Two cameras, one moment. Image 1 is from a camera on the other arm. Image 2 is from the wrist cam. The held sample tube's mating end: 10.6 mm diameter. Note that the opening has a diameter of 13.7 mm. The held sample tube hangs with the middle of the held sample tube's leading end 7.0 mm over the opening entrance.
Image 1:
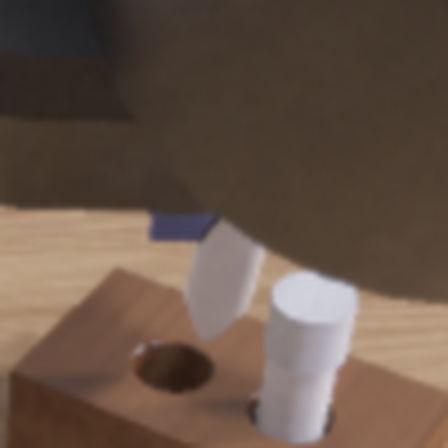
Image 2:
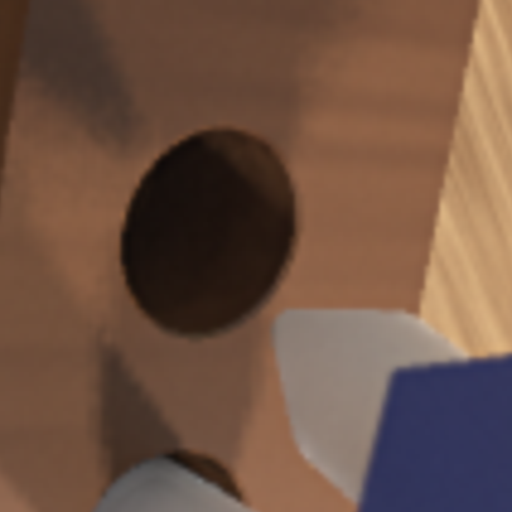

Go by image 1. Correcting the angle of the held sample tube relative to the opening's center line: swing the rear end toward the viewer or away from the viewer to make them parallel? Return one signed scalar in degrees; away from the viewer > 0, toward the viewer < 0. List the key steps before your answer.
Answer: If it were straight, the held sample tube would be seen about 52° from end-on
It's seen about 45° from end-on
Its rear end leans 52 - 45 = 7° toward the viewer, so its tip points away from the viewer
=> +7

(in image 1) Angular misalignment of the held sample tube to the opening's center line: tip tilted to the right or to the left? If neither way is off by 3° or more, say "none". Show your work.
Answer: Tip at [205, 336]
20 mm back along its center line: [230, 248]
If it were straight, that would be at [220, 235]
The difference has a component of 10.8 px to the right
At about 6.51 px/mm, that's 10.8 / 6.51 = 1.7 mm
Its rear end leans asin(1.7 / 20) = 5° that way, so its tip points to the left
=> left

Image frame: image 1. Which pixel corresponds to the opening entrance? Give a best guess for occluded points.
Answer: [172, 366]

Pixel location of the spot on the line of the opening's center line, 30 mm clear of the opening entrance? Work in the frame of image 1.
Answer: [192, 216]

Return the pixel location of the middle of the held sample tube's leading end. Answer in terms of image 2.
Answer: [289, 327]

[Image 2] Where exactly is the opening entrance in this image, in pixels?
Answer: [213, 233]

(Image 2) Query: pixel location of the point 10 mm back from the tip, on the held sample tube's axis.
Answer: [373, 397]

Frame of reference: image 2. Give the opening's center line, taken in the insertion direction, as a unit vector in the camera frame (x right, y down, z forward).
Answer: [-0.73, -0.28, 0.62]

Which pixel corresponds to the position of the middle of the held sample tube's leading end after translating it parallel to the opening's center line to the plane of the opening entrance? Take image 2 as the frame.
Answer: [227, 297]

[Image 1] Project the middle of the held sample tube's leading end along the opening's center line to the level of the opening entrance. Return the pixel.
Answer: [200, 369]
